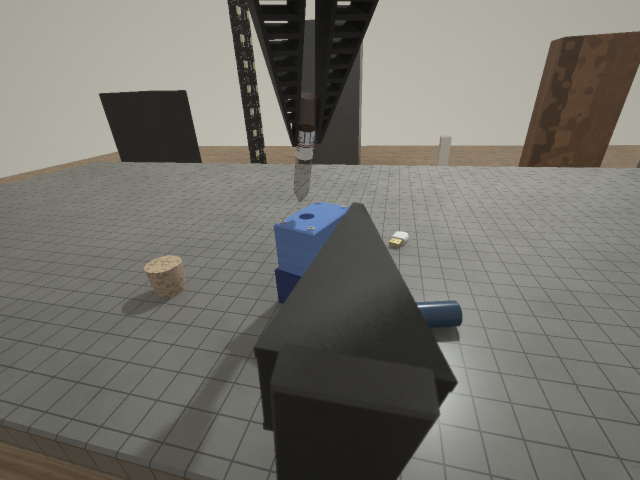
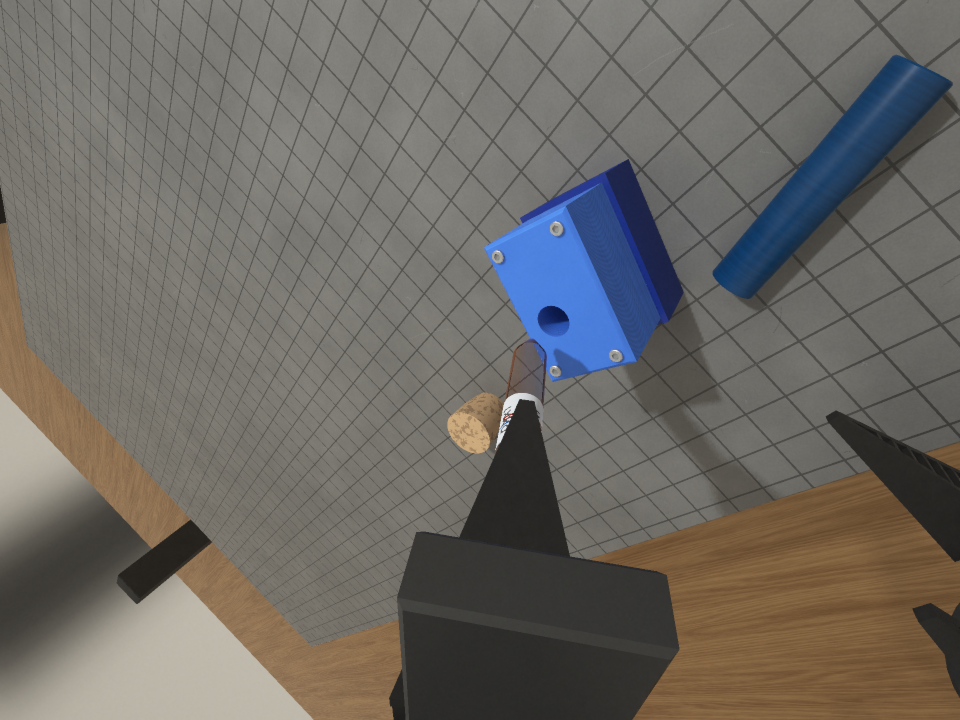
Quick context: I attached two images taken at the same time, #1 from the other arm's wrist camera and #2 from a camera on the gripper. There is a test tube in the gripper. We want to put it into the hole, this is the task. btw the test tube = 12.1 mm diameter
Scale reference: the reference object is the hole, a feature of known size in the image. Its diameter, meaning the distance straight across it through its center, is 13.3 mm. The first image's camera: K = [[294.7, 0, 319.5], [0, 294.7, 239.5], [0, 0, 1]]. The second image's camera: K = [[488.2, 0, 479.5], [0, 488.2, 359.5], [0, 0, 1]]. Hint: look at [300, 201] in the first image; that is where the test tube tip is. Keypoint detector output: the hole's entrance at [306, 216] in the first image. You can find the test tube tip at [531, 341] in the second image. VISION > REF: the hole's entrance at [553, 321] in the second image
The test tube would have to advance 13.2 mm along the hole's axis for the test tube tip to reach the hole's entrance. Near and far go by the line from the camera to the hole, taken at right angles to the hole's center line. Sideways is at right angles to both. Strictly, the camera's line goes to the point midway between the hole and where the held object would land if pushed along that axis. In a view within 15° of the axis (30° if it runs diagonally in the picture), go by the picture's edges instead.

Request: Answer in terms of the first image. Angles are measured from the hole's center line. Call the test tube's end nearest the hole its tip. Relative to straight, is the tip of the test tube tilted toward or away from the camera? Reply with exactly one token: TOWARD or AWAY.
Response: AWAY

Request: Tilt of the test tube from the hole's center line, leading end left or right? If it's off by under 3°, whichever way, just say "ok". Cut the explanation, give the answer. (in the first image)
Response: left

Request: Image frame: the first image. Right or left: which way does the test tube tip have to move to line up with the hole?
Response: right

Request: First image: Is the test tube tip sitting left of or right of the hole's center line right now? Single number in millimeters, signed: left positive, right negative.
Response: 4.2

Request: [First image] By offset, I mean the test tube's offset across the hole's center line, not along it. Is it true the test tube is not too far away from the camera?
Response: No

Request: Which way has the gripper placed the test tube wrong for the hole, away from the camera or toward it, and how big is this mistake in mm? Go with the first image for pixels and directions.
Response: Away from the camera, 1.6 mm.

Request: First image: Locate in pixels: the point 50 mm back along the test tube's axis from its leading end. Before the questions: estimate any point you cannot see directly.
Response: [305, 144]

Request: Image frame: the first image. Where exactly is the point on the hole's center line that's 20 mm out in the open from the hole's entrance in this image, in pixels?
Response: [305, 193]

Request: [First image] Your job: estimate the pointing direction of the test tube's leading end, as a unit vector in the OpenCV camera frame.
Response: [-0.11, 0.70, 0.71]

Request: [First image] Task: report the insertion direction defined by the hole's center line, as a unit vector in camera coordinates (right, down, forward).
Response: [0.04, 0.89, 0.45]

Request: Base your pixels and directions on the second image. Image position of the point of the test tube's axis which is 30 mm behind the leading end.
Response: [525, 387]

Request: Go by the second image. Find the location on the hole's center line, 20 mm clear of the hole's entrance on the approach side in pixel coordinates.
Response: [532, 344]

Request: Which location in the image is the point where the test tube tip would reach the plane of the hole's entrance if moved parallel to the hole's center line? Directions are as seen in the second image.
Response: [545, 327]

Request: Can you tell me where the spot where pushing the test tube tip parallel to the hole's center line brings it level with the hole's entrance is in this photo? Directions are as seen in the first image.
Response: [301, 215]
